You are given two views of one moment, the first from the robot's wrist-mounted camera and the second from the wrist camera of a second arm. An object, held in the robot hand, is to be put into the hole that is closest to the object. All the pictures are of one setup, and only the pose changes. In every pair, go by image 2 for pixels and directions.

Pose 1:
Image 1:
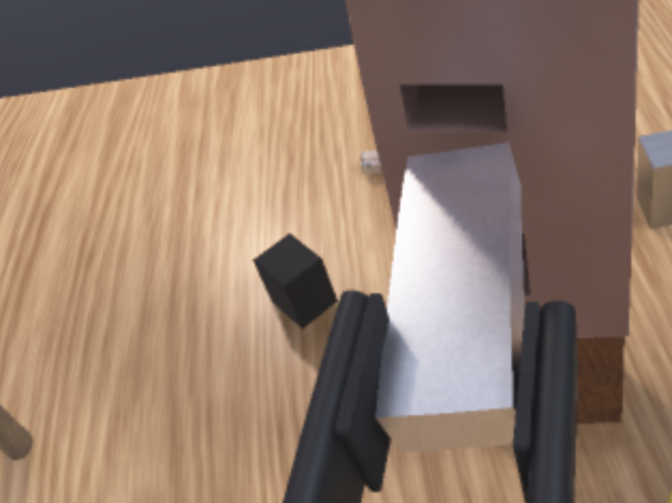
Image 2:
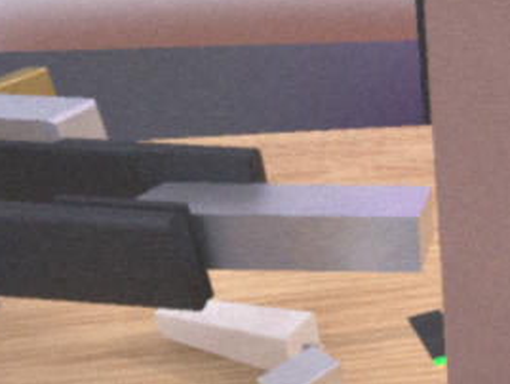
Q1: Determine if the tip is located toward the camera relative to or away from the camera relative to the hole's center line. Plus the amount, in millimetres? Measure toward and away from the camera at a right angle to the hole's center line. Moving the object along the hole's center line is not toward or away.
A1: away, 2 mm

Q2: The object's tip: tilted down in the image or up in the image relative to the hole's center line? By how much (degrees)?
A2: up, 2°

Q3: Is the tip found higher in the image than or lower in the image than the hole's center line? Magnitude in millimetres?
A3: lower, 9 mm

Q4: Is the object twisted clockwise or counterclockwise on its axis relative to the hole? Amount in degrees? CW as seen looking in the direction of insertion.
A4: counterclockwise, 8°

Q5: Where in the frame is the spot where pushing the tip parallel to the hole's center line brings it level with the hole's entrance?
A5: (470, 229)

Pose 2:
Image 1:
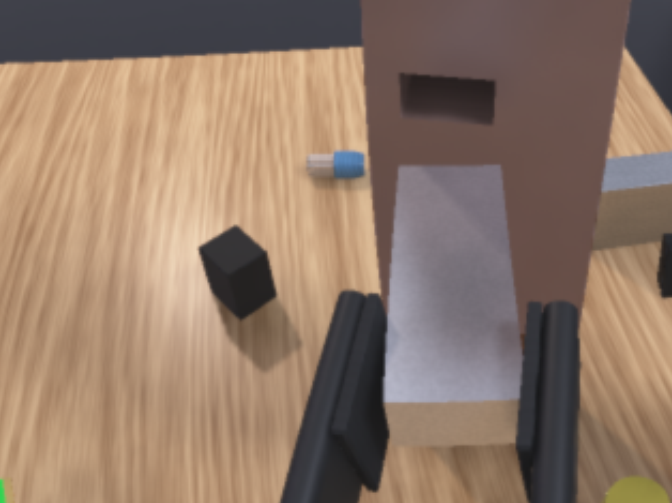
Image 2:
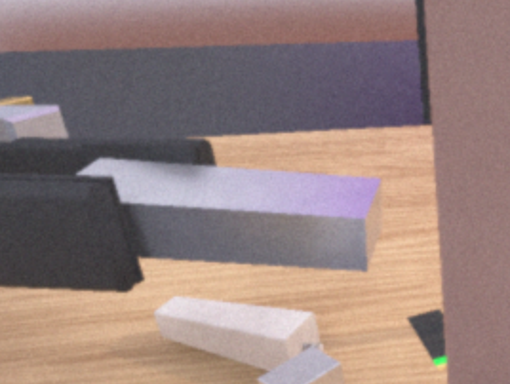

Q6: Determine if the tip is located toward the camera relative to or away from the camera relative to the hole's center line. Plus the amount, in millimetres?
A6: away, 1 mm

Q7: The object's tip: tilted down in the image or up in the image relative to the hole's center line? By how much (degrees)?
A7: down, 2°

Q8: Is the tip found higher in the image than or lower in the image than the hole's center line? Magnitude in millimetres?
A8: lower, 8 mm

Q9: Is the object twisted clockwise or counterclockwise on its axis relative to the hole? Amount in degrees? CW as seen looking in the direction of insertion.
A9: counterclockwise, 2°

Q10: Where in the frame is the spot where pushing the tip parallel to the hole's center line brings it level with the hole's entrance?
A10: (469, 227)
